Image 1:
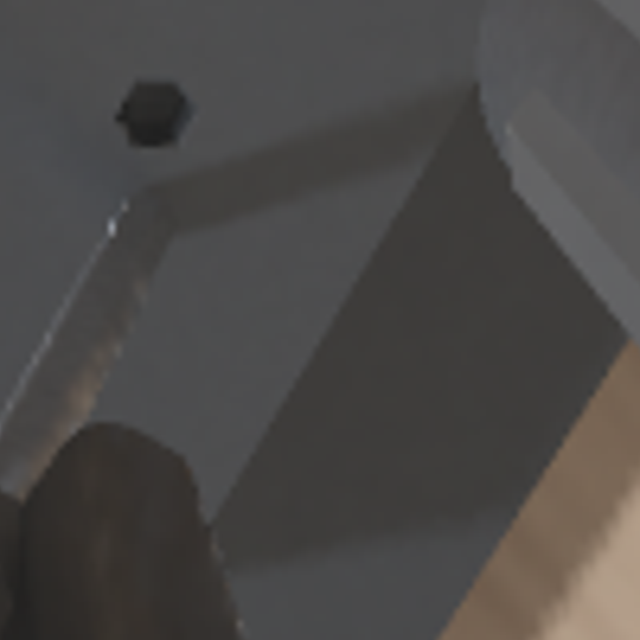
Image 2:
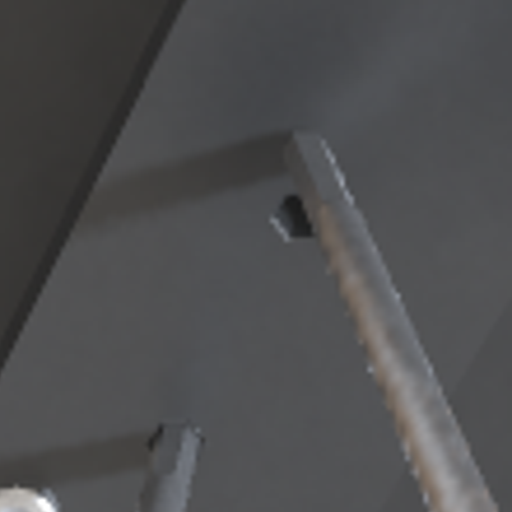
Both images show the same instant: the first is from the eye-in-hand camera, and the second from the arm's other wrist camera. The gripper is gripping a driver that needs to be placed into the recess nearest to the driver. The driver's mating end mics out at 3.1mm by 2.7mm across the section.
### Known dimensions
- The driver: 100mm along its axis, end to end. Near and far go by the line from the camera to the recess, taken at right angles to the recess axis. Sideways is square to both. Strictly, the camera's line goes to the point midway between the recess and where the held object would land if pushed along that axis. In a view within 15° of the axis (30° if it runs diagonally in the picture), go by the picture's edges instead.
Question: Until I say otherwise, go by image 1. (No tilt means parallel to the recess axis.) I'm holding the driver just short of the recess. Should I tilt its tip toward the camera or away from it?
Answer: Toward the camera.

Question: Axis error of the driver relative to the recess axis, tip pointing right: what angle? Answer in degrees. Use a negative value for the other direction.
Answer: 13

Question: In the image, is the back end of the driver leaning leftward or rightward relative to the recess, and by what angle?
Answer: Leftward, 13°

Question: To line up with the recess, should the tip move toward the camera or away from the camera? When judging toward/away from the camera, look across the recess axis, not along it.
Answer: Toward

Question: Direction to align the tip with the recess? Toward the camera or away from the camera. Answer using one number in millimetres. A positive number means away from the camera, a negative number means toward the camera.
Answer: -4
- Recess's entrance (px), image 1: [157, 116]
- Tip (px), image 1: [148, 219]
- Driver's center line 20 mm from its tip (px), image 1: [83, 343]
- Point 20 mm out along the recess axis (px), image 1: [224, 251]
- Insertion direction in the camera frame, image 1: [-0.04, -0.35, 0.94]
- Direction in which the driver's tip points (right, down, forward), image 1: [0.24, -0.29, 0.93]
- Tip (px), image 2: [304, 150]
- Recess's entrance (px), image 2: [301, 217]
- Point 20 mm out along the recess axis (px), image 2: [273, 369]
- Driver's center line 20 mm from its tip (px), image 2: [373, 306]
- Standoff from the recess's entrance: 1 mm
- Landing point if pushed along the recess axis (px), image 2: [305, 146]
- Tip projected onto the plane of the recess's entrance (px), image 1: [146, 216]

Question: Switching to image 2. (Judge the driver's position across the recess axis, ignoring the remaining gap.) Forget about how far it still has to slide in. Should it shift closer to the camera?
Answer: No

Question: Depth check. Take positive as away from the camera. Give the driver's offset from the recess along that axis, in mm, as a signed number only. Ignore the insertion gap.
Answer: -5
